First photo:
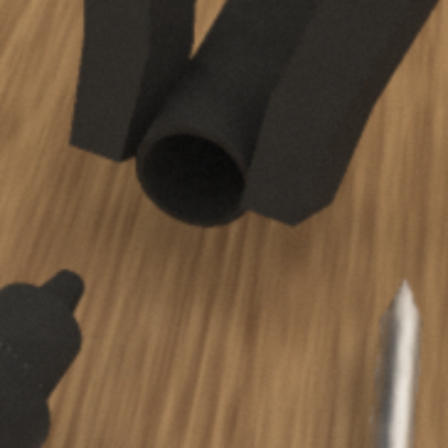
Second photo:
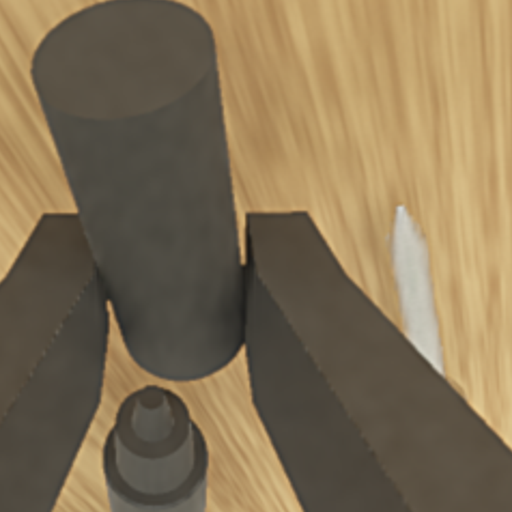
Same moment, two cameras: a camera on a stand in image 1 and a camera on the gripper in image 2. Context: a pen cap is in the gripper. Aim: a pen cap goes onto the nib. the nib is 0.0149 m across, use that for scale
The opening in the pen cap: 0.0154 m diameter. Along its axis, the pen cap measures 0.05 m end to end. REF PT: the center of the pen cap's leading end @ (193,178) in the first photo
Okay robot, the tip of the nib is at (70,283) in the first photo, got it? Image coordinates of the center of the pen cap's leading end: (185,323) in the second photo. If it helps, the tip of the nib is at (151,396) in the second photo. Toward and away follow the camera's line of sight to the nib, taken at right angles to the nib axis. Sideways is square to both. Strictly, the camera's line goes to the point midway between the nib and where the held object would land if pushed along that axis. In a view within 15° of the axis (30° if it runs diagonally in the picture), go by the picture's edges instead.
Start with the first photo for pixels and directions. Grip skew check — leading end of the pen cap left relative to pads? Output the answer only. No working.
No
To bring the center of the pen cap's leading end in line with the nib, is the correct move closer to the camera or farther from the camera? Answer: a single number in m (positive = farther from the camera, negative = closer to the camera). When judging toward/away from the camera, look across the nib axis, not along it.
0.0043
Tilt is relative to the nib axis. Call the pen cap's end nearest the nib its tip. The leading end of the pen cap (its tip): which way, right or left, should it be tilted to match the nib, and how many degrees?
Left, 6°
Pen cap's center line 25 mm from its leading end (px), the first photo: (244,84)
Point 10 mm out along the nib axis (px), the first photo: (104,241)
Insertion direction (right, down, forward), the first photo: [-0.44, 0.48, -0.76]
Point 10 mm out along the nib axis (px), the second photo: (149,367)
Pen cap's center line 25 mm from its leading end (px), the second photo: (159,214)
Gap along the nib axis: 0.0267 m
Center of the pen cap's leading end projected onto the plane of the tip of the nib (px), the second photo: (184,409)
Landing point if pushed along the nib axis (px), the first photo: (108,285)
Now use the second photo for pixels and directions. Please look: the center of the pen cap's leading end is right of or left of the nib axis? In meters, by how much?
0.0055 m right
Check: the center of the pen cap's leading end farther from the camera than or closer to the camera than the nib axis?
Closer
